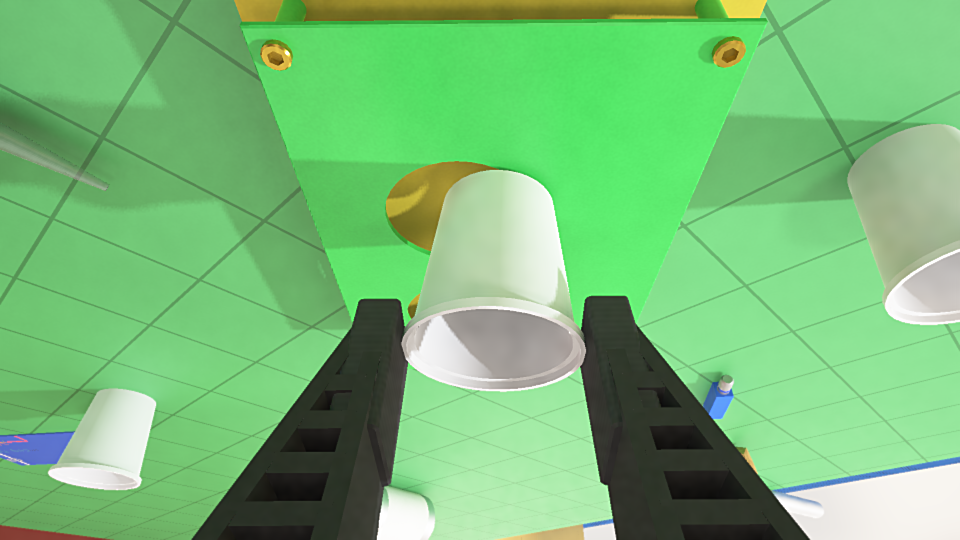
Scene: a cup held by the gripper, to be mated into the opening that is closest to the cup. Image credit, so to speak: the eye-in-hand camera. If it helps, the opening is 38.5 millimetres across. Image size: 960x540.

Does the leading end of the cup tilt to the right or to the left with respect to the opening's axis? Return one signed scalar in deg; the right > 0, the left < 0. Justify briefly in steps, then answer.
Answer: Leading end at (498, 209)
30 mm back along its center line: (494, 311)
If it were straight, that would be at (500, 310)
The difference has a component of 6.1 px to the left
At about 4.51 px/mm, that's 6.1 / 4.51 = 1.4 mm
Its tail end leans asin(1.4 / 30) = 3° that way, so its leading end points to the right
Answer: 3

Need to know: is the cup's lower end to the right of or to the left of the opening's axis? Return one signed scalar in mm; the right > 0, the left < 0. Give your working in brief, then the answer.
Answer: Leading end at (498, 209), opening at (459, 216)
Gap along the axis ≈ 1.2 mm
Pushed straight in, it lands at (498, 206)
Its miss has a component of 38.4 px to the right
Scale that way ≈ 3.88 px/mm
Offset = 38.4 / 3.88 = 9.9 mm
Answer: 9.9

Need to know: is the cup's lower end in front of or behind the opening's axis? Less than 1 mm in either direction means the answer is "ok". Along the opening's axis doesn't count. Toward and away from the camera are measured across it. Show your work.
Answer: Leading end at (498, 209), opening at (459, 216)
Gap along the axis ≈ 1.2 mm
Pushed straight in, it lands at (498, 206)
Its miss has a component of 10.1 px toward the viewer
Scale that way ≈ 2.6 px/mm
Offset = 10.1 / 2.6 = 3.9 mm
Answer: in front

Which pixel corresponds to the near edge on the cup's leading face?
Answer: (499, 170)

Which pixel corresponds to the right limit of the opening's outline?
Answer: (533, 216)

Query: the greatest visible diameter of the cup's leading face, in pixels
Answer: 110 px

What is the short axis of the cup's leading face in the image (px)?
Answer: 73 px

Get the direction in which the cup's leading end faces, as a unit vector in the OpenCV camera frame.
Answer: [0.05, -0.81, 0.58]

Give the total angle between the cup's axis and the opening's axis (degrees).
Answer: 3°
